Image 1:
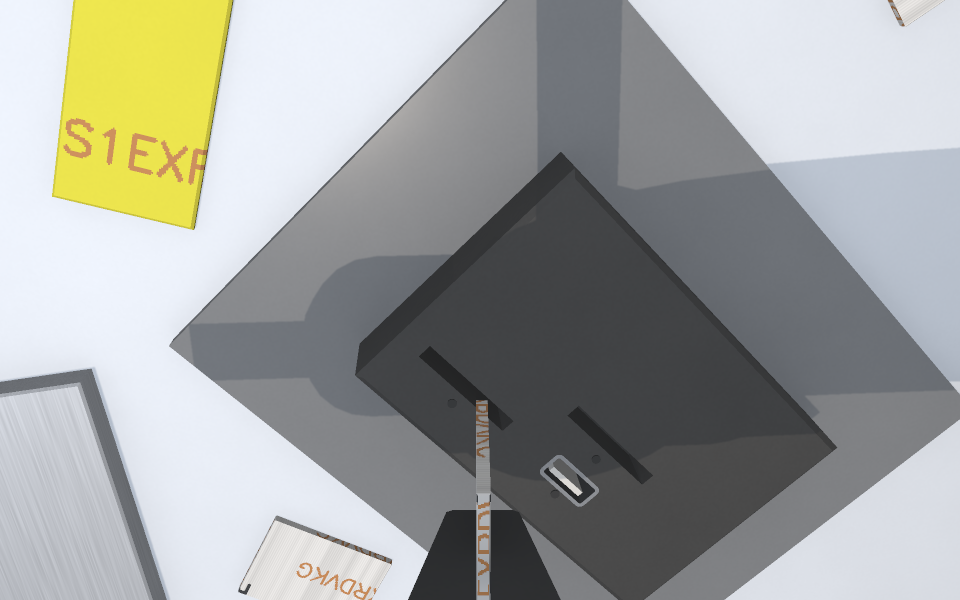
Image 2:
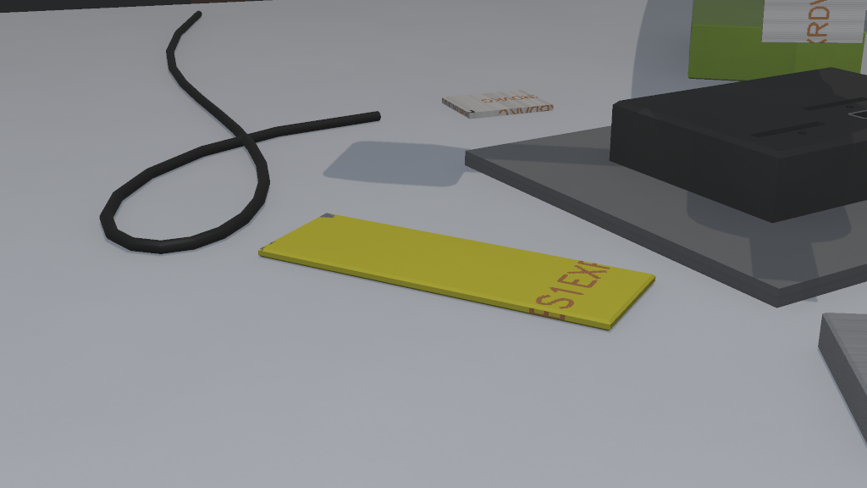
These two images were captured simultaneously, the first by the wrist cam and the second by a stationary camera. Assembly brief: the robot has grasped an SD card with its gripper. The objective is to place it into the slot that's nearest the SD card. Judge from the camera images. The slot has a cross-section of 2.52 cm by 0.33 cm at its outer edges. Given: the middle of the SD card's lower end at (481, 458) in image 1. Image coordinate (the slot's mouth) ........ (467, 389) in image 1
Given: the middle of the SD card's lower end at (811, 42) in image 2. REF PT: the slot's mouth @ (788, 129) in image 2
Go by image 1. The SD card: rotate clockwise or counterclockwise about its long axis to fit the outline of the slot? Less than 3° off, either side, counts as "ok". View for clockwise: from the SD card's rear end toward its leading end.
counterclockwise

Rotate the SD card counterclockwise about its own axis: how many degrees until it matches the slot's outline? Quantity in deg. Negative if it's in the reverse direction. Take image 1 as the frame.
44.2
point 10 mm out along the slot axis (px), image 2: (793, 91)
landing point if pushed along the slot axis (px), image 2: (800, 128)
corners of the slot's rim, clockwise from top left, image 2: (748, 134), (817, 121), (827, 124), (758, 137)
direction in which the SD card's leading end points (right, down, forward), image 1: [0.00, -0.33, 0.95]

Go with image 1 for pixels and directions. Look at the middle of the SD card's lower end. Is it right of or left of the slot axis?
right

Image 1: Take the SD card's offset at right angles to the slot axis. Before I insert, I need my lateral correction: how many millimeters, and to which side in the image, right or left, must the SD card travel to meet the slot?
1 mm, left

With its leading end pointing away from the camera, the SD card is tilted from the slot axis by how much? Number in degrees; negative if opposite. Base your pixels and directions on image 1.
2.5

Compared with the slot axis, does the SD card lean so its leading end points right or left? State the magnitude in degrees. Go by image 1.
3.6° right
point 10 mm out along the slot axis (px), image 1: (470, 412)

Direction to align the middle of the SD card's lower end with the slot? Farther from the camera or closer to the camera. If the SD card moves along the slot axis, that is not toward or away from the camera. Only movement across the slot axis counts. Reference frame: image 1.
closer
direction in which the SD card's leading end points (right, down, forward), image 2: [0.05, 0.91, 0.40]
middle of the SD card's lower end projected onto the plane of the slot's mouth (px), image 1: (473, 402)
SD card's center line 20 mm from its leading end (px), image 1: (482, 518)
